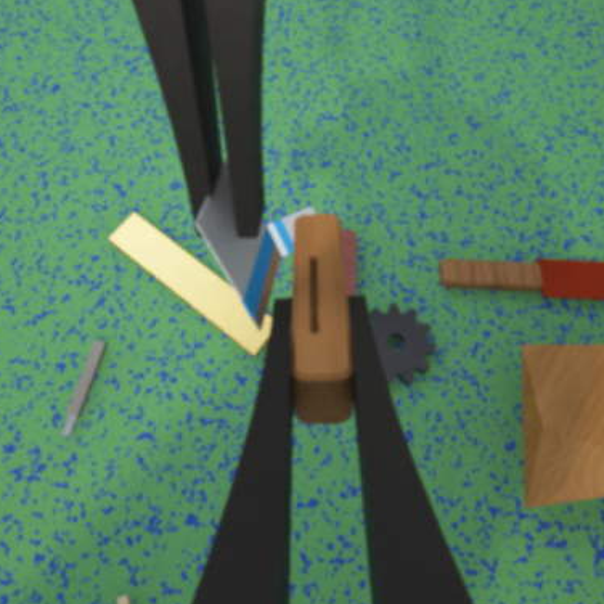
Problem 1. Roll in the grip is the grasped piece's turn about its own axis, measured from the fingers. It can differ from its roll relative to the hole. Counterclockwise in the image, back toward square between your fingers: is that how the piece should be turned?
Yes
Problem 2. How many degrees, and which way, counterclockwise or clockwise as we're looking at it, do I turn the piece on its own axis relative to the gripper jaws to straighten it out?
5 degrees counterclockwise
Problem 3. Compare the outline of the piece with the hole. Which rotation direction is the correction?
Counterclockwise
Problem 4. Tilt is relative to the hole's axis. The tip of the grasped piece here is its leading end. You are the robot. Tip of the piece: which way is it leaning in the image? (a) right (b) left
a
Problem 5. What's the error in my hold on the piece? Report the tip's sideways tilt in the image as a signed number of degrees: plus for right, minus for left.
18°
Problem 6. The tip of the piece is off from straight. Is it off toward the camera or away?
toward
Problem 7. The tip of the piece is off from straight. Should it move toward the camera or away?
away
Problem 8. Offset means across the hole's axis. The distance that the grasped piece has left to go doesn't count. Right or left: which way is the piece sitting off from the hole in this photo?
left
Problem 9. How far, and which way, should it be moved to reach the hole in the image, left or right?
10.4 mm right
